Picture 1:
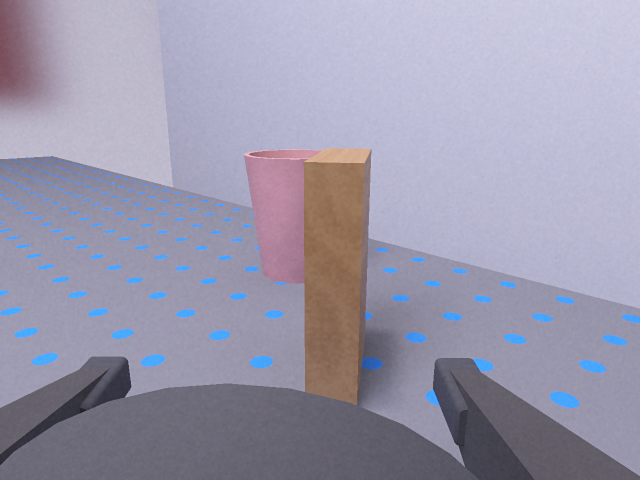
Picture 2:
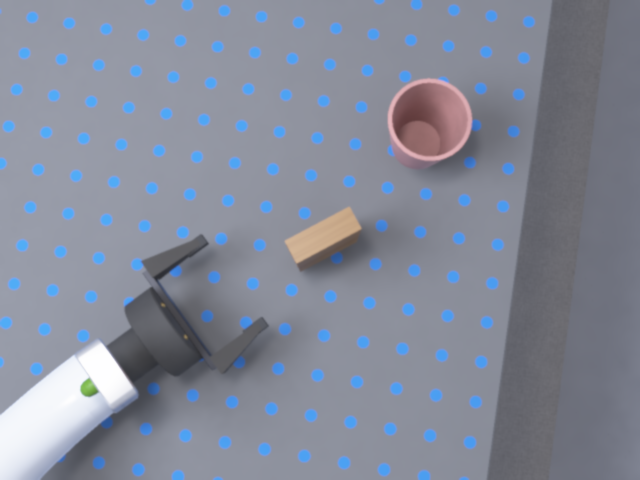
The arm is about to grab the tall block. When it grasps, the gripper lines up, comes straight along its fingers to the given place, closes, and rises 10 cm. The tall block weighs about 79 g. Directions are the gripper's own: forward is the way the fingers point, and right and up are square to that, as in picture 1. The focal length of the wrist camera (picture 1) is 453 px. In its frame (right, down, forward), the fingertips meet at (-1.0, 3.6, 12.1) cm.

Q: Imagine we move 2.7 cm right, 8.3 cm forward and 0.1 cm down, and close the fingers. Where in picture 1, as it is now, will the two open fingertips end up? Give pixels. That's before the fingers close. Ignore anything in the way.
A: (266, 269) and (448, 270)

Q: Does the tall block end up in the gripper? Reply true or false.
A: true
